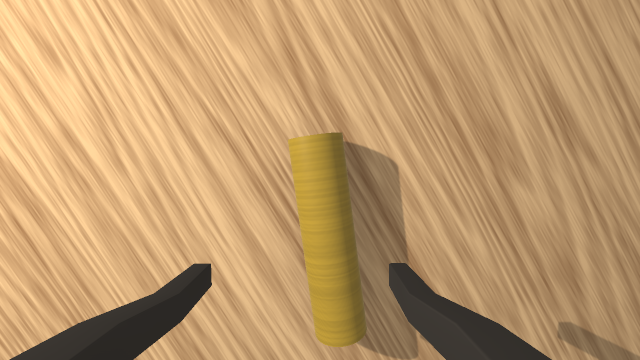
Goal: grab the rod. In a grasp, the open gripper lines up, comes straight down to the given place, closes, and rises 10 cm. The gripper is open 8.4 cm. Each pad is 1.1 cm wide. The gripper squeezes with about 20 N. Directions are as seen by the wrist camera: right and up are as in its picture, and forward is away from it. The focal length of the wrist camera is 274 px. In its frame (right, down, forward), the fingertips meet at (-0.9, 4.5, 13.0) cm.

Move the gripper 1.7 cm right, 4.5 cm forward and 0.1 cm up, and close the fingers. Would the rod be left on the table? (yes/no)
yes

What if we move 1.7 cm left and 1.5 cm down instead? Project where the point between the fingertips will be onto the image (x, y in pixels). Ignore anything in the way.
(264, 305)

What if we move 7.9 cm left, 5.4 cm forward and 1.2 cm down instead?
(188, 264)

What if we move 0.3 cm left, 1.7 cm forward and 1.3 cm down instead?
(296, 288)
